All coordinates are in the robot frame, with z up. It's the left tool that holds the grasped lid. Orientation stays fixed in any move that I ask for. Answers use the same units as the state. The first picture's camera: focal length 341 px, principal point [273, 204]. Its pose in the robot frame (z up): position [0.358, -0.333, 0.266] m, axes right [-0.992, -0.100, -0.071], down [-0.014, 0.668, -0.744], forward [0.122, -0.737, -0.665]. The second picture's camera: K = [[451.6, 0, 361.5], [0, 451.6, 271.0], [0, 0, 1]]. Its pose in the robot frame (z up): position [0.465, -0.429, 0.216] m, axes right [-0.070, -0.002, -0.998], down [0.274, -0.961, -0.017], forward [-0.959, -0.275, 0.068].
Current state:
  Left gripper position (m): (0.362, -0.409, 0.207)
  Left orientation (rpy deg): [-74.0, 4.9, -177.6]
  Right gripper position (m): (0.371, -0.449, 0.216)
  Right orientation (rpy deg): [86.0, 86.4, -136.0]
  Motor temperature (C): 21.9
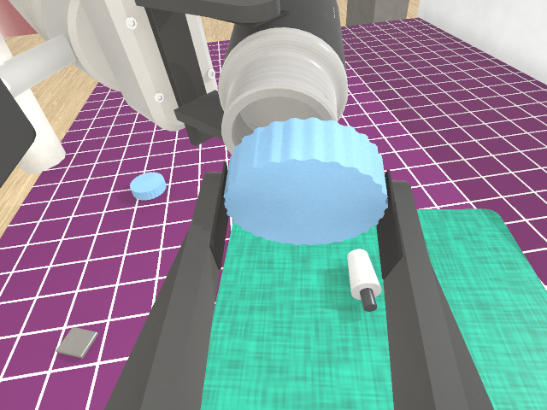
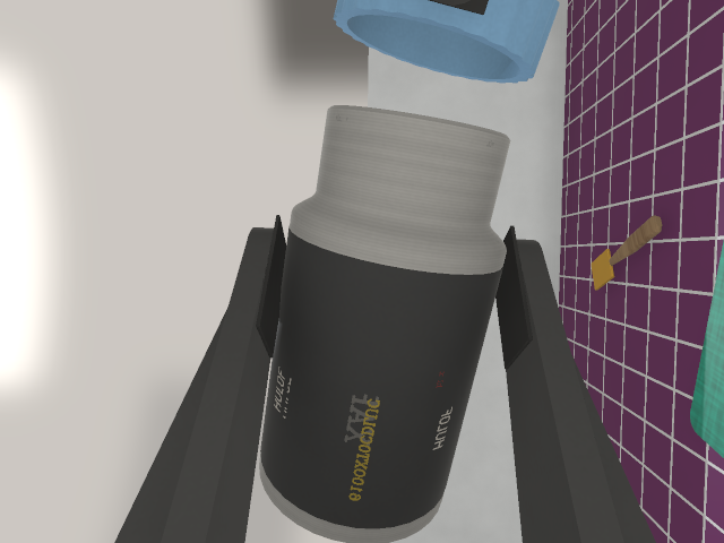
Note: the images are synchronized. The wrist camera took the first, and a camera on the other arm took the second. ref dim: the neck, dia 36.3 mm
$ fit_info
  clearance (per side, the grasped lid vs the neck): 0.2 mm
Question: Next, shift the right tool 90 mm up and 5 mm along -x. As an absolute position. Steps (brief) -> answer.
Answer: Now at (0.371, -0.449, 0.216)
Move by (-0.005, 0.000, 0.090)
x: 0.371 - 0.005 = 0.366
y: -0.449 + 0.000 = -0.449
z: 0.216 + 0.090 = 0.306
=> (0.366, -0.449, 0.306)

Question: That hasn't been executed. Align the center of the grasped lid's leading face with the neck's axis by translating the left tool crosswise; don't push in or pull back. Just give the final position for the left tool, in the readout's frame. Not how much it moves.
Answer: (0.370, -0.409, 0.207)
